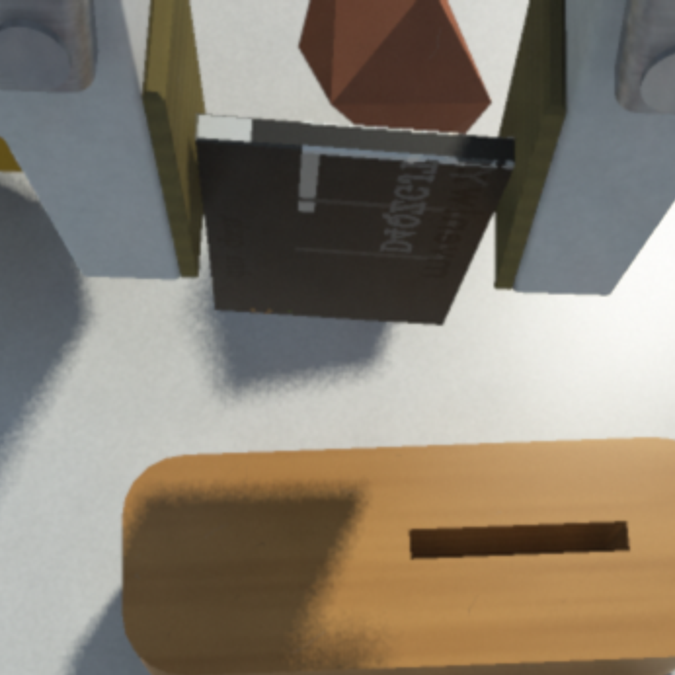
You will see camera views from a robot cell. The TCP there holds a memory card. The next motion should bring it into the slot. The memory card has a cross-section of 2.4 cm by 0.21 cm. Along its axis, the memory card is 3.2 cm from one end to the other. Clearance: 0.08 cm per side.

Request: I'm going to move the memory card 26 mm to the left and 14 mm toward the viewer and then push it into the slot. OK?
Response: Not yet. That move goes the wrong way. Tilt the memory card's tail end 5.4 deg to the left and 9.4 deg away from the viewer, pivoting on its leading end. Turn it 4.8 deg anticlockwise, as seen from its tail end. Shift the memory card 26 mm to the right and 14 mm toward the viewer. Then slide it straight in.
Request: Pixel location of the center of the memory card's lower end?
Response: (329, 308)
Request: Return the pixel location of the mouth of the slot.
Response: (519, 540)
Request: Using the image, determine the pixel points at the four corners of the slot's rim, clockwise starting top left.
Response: (408, 529), (626, 520), (630, 551), (410, 559)
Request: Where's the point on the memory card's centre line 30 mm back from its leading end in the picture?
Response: (355, 152)
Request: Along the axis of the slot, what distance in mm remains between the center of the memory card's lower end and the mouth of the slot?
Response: 16 mm
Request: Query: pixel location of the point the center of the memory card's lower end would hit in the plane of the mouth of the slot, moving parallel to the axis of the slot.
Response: (328, 385)
